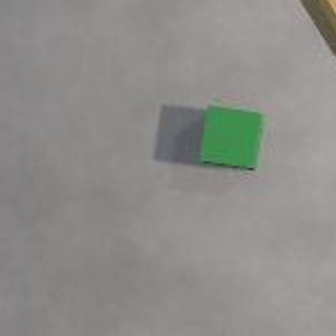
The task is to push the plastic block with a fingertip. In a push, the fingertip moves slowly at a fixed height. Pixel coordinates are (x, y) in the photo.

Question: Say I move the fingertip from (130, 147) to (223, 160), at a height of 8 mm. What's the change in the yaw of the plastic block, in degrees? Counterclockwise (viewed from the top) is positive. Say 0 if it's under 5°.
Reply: 38

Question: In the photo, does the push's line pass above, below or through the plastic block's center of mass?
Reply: Below it

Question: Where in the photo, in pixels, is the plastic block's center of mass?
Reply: (232, 138)
